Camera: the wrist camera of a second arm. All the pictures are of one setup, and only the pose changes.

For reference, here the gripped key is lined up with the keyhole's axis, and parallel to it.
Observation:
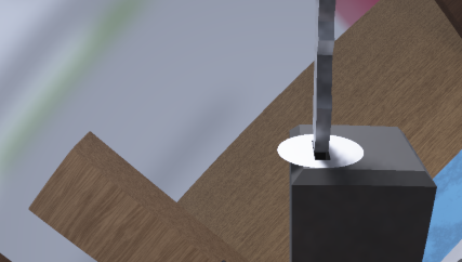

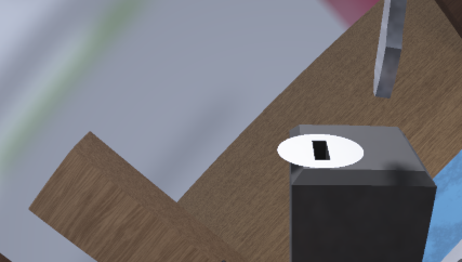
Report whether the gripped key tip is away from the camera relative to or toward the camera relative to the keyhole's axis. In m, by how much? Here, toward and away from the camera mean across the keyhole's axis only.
Toward, 0.001 m
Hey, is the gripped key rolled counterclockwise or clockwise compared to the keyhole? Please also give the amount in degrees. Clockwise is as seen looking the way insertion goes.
Clockwise, 5°
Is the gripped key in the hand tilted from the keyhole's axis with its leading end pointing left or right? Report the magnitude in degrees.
Left, 5°
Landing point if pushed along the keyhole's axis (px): (376, 155)

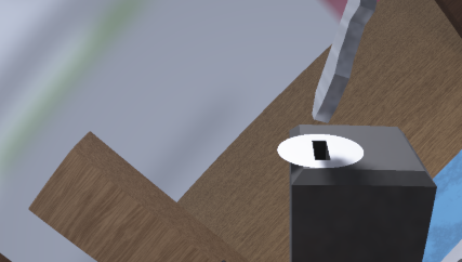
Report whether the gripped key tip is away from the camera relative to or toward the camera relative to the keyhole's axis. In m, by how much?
Toward, 0.002 m
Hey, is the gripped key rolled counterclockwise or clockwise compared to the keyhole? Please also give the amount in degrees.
Counterclockwise, 4°
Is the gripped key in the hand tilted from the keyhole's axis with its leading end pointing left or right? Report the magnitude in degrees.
Left, 17°
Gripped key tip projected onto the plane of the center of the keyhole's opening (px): (318, 154)

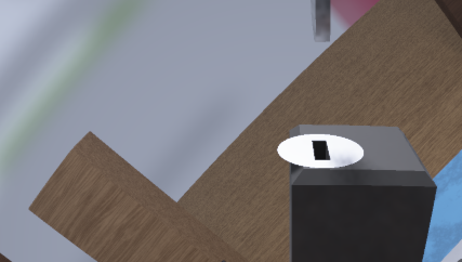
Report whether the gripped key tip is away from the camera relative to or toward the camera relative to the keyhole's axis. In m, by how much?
Away, 0.005 m
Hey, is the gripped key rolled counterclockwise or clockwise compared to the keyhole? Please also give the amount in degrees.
Counterclockwise, 2°
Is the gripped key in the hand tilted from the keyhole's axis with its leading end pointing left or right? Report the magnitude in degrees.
Right, 3°
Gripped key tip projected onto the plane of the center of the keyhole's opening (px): (319, 138)

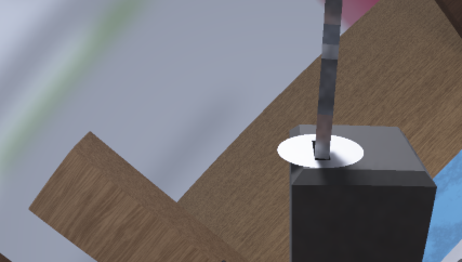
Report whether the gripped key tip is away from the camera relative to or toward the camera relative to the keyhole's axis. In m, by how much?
Toward, 0.003 m
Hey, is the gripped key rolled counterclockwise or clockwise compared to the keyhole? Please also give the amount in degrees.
Clockwise, 7°
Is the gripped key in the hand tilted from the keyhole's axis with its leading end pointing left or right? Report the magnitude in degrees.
Left, 2°
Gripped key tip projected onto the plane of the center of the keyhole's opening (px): (321, 156)

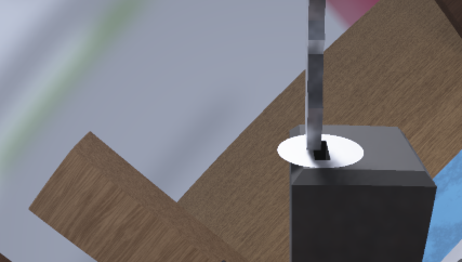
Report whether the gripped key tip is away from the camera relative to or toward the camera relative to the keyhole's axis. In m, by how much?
0.000 m
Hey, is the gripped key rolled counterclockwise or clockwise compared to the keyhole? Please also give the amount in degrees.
0°
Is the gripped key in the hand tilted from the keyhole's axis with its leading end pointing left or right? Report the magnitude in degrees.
0°
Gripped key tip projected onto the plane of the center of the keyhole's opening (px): (312, 149)

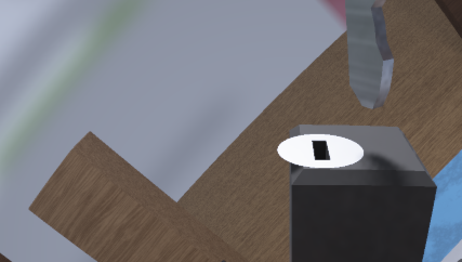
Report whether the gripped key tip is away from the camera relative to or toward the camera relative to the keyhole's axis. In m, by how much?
Away, 0.002 m
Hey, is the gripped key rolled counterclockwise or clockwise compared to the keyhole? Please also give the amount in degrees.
Counterclockwise, 34°
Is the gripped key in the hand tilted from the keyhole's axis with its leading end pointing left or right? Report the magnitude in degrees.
Right, 5°
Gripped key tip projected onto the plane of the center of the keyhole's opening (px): (368, 149)

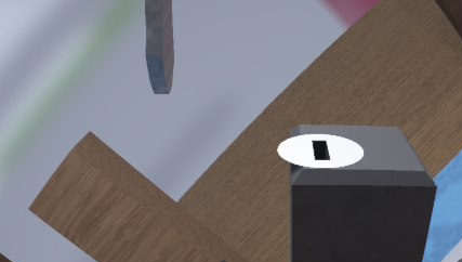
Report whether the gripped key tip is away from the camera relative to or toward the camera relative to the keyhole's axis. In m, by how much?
Toward, 0.001 m
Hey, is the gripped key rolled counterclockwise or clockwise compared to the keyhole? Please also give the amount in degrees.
Counterclockwise, 1°
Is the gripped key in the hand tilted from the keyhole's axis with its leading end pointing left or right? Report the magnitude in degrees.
Left, 4°
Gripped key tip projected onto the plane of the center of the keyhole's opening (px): (171, 161)
